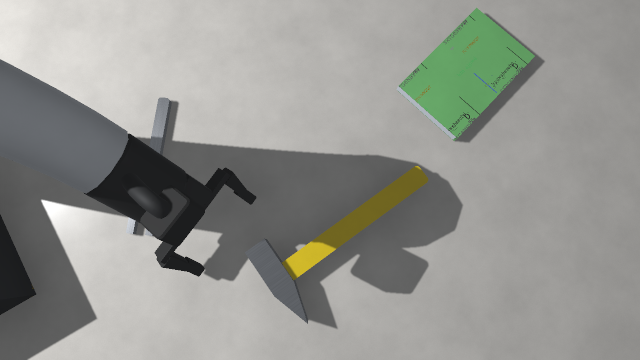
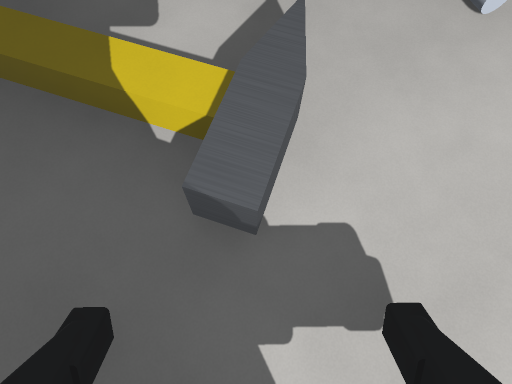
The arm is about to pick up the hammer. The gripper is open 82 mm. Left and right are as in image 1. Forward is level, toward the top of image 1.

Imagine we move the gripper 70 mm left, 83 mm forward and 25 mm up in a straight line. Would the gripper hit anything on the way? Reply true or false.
false
